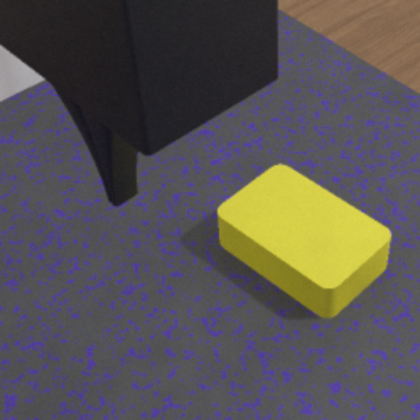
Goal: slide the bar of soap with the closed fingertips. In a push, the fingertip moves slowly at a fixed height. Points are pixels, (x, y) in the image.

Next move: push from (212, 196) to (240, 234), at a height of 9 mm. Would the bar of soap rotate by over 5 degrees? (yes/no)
yes
